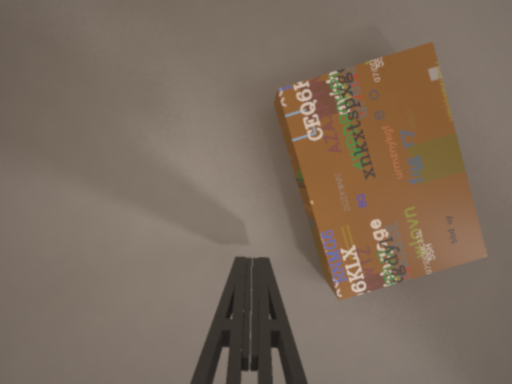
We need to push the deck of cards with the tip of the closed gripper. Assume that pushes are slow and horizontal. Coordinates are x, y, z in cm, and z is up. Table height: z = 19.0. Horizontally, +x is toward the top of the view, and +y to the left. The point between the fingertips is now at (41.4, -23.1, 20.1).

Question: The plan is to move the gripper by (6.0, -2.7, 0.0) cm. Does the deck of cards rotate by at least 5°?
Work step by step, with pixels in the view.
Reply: The push goes from (252, 264) to (321, 113).
In the view, it goes mostly up.
The center of mass is at (373, 174).
The push's line passes left of the center of mass.
Pushing up, left of the center of mass, turns it clockwise.
Answer: Yes
